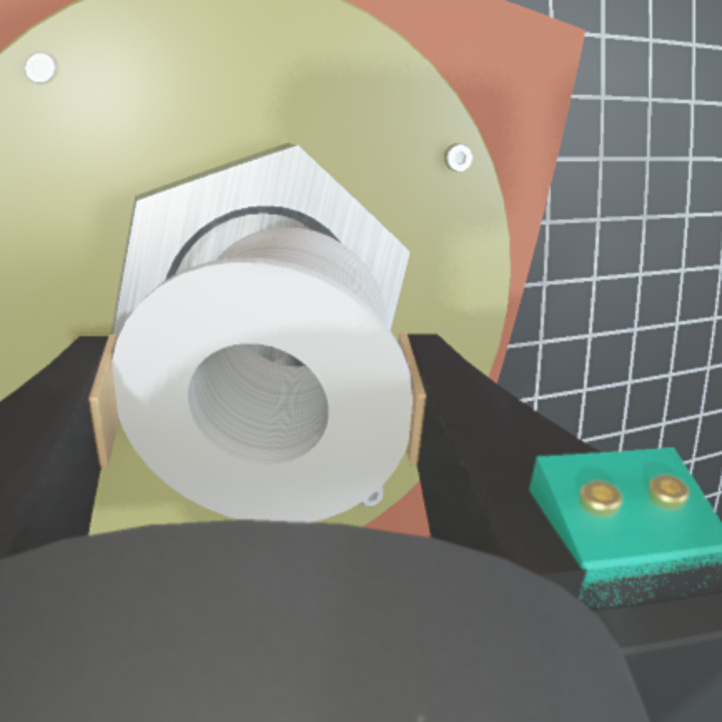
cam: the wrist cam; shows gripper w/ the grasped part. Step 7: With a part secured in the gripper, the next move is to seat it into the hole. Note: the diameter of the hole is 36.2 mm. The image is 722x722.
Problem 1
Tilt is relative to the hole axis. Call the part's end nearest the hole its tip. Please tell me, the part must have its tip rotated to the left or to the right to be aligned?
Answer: To the left.

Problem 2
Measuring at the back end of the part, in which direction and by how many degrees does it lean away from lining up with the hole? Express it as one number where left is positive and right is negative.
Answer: +23°

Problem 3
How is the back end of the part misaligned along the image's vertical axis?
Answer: Tilted down

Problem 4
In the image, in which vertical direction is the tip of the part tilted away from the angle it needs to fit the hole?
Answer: Up

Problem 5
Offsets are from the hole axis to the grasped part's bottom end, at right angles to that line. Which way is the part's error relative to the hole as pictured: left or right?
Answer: Right
